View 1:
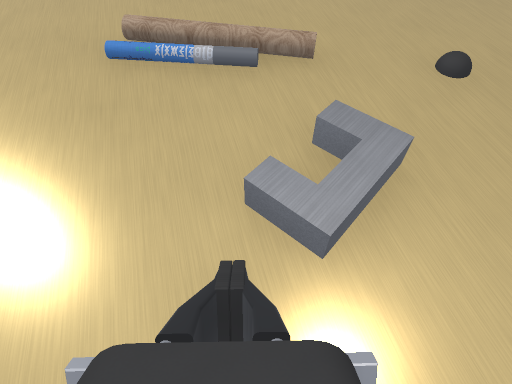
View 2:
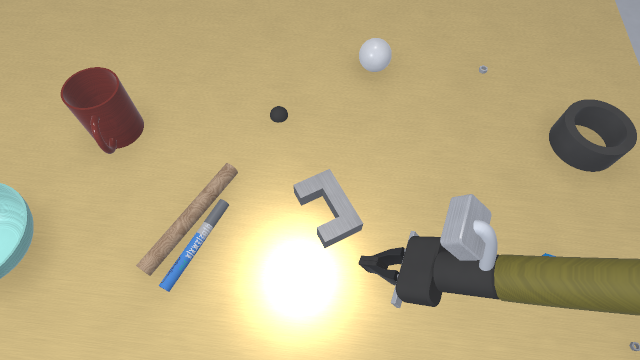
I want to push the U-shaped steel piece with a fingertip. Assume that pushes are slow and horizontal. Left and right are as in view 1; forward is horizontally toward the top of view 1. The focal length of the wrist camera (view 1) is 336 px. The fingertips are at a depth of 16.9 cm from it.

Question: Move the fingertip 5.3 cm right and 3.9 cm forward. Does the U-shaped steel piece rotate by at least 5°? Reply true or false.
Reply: true
